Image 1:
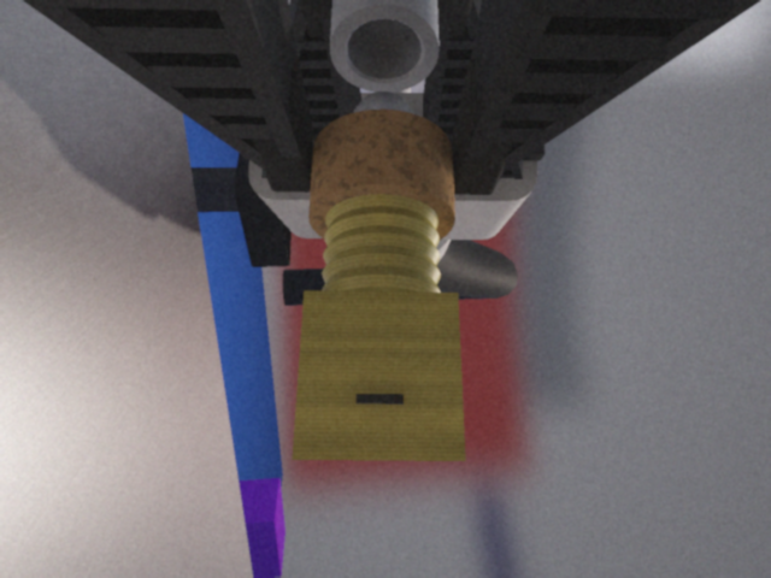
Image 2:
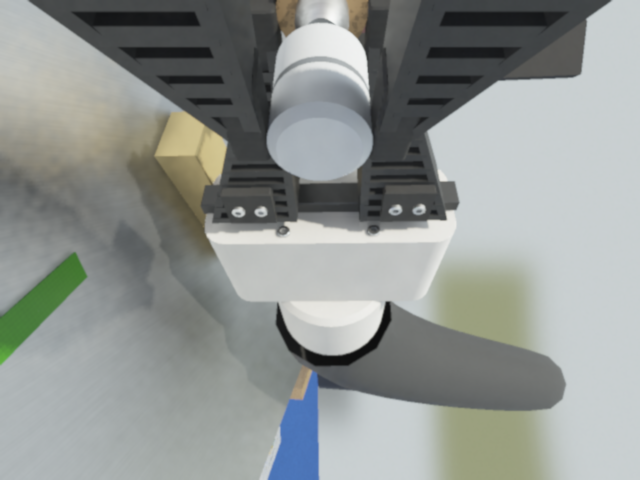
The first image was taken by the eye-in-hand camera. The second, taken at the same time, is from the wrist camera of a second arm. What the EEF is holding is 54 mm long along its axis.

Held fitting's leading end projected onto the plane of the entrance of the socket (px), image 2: (321, 68)
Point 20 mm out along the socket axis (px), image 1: (383, 151)
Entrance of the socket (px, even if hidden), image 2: (321, 68)
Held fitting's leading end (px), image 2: (321, 35)
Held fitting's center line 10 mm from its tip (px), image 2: (322, 11)
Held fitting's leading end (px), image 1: (383, 109)
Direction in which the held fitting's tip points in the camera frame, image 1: [0.01, -0.94, 0.34]
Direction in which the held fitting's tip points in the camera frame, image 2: [-0.01, 0.85, -0.53]
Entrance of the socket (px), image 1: (384, 53)
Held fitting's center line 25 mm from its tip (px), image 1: (381, 248)
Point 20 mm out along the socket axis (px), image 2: (322, 15)
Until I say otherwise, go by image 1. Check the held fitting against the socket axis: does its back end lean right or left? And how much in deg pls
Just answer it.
0°
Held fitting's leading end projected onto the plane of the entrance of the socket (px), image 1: (384, 53)
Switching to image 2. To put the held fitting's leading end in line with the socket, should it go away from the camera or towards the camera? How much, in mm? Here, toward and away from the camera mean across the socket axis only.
0 mm
